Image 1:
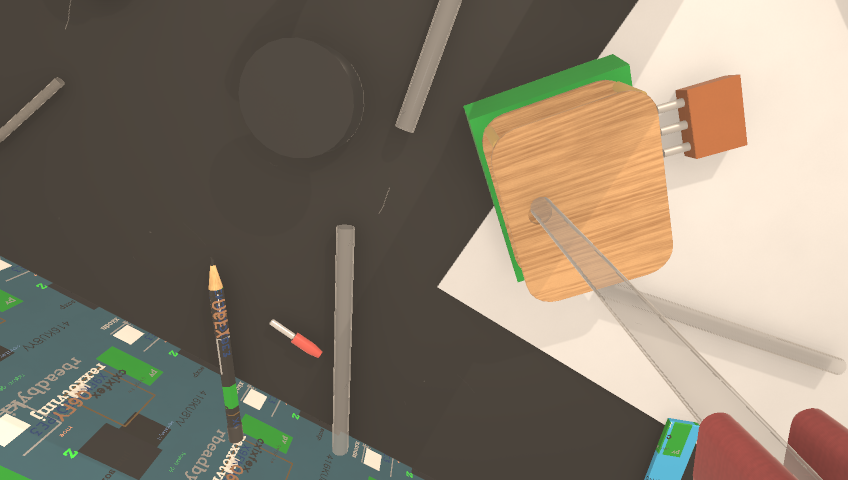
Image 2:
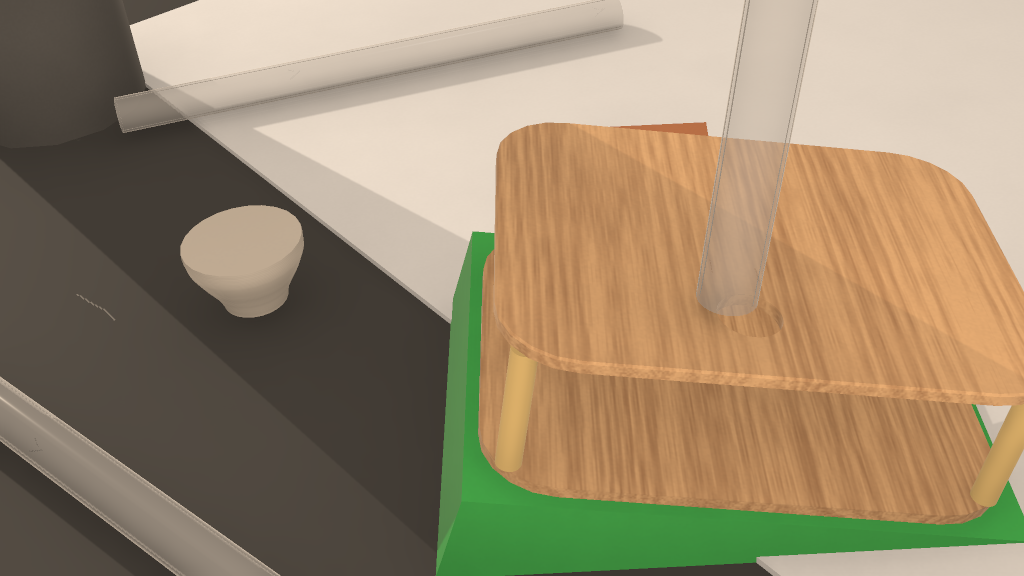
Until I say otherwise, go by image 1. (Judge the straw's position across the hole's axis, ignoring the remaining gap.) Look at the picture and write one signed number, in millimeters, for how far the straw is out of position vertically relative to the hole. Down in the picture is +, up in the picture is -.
-4.7 mm

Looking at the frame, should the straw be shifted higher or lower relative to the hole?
Lower

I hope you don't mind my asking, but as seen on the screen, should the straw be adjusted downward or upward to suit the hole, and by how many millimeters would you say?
Downward, 4.7 mm

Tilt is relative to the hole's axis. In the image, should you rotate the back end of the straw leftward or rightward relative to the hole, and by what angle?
Leftward, 2°

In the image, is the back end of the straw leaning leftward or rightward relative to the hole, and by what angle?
Rightward, 2°

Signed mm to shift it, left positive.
-0.6 mm

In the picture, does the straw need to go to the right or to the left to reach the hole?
It needs to go to the right.

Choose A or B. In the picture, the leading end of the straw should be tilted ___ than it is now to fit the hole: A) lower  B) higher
B
